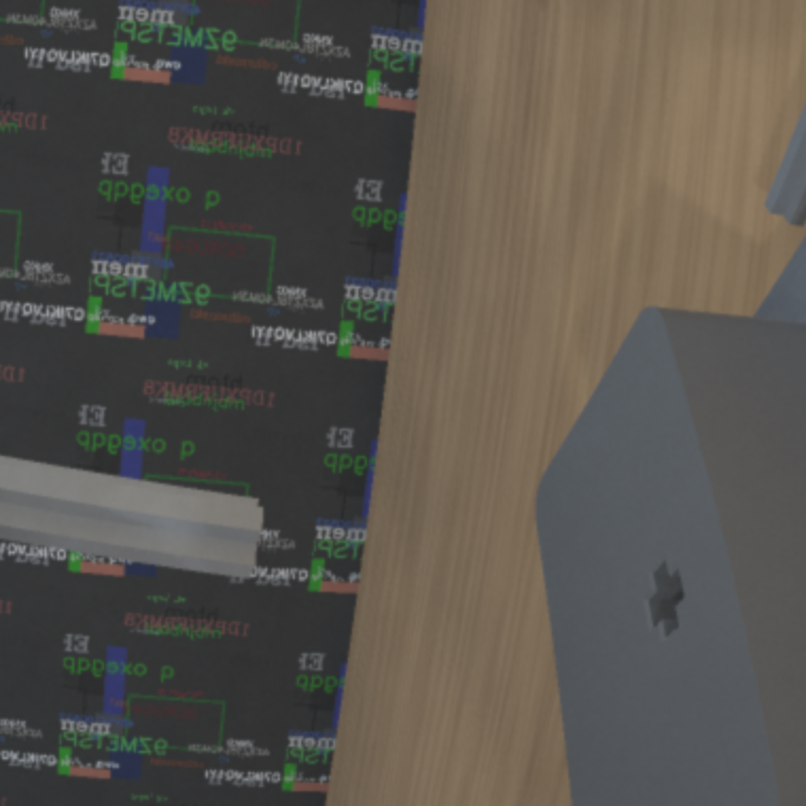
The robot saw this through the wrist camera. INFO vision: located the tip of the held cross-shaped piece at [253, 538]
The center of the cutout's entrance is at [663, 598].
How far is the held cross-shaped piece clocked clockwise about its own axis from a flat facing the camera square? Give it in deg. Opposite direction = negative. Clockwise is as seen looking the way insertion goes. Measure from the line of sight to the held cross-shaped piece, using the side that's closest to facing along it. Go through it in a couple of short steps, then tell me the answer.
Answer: Across its tip, its midline runs from [252, 572] to [255, 505]
Square to the camera, that would run from [248, 576] to [259, 500]
So it's rolled about 31° counterclockwise
=> -31
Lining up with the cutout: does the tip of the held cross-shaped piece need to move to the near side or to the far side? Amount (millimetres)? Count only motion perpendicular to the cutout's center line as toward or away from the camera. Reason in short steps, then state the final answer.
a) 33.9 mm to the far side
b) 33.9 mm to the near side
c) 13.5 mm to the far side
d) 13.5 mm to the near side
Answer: Tip at [253, 538], cutout at [663, 598]
Gap along the axis ≈ 70.1 mm
Pushed straight in, it lands at [704, 556]
Its miss has a component of 39.6 px to the near side
Scale that way ≈ 2.94 px/mm
Offset = 39.6 / 2.94 = 13.5 mm
=> c
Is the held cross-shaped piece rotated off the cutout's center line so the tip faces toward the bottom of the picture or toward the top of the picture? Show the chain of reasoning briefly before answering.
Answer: Tip at [253, 538]
30 mm back along its center line: [39, 503]
If it were straight, that would be at [38, 518]
The difference has a component of 14.1 px toward the top of the picture
At about 7.22 px/mm, that's 14.1 / 7.22 = 2.0 mm
Its back end leans asin(2.0 / 30) = 4° that way, so its tip points toward the bottom of the picture
=> Down
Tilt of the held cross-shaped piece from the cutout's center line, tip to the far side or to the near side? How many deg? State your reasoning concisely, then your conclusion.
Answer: If it were straight, the held cross-shaped piece would be seen about 84° from end-on
It's seen about 80° from end-on
Its back end leans 84 - 80 = 4° to the near side, so its tip points to the far side
=> Far side, 4 degrees
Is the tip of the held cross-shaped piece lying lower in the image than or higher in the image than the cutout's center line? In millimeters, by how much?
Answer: Higher, 6.7 mm
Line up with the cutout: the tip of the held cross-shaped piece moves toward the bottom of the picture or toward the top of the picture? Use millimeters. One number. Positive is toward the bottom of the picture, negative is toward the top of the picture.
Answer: 6.7
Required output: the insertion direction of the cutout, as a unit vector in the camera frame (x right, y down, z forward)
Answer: [0.99, 0.10, 0.08]
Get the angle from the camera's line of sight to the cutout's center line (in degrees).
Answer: 62 degrees
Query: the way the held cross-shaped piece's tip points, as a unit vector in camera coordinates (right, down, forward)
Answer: [0.98, 0.18, 0.13]
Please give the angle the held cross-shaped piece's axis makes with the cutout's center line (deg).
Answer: 6 degrees
